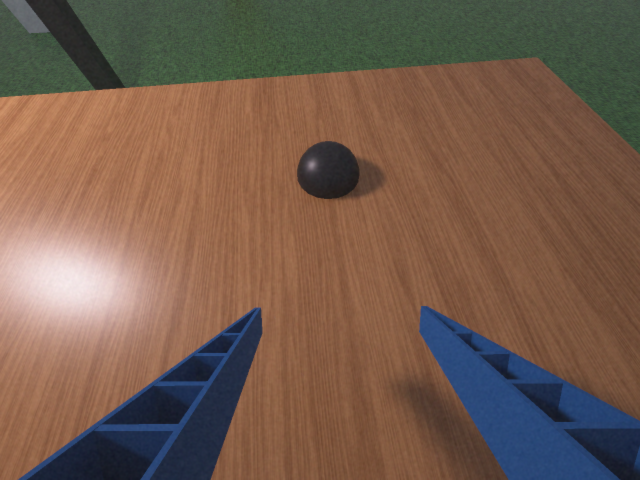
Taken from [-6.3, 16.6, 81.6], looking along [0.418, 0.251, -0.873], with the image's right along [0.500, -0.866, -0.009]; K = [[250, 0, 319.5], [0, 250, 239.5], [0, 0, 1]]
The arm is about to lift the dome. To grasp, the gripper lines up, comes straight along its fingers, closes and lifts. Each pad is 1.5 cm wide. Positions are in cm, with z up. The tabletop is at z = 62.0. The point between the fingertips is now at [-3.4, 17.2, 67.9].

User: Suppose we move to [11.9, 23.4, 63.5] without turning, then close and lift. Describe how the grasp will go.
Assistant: A finger hits the dome on the way in.

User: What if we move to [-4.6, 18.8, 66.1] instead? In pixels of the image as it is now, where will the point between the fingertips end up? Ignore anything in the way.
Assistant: [303, 330]

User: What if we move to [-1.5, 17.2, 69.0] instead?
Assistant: [358, 283]

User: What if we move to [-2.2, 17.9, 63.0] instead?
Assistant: [335, 314]

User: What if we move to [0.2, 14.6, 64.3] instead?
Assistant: [393, 303]
